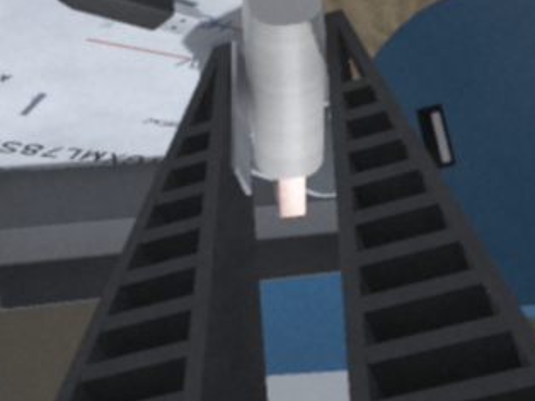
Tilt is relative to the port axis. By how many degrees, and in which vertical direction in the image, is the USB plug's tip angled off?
19° down
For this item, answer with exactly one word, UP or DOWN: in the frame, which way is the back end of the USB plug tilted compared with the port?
UP
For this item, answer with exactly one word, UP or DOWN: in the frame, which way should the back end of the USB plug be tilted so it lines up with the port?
DOWN
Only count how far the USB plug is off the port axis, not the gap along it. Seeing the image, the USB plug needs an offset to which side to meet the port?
The right
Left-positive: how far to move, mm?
-23 mm
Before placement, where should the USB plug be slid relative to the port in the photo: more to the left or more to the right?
It should be slid more to the right.
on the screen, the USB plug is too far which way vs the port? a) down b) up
a
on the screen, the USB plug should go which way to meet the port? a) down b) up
b
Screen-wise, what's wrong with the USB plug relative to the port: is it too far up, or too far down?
It's too far down on the screen.
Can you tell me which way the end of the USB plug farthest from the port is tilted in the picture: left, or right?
Right
